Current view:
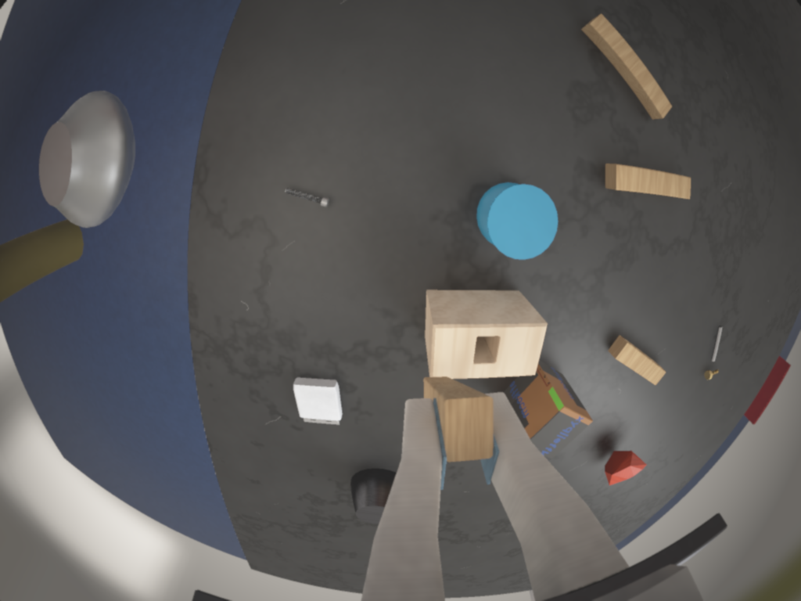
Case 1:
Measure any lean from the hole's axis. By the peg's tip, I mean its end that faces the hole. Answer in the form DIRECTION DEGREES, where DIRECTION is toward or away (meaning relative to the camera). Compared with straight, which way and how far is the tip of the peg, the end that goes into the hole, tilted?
away 32

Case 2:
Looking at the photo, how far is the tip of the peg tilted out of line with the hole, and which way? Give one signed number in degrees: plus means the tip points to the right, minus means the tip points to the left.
-10°

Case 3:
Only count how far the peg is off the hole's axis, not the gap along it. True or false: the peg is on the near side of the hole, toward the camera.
False

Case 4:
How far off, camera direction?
8.1 mm too far from the camera.

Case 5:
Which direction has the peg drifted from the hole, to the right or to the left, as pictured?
It has drifted to the left.

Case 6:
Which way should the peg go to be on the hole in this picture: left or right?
right
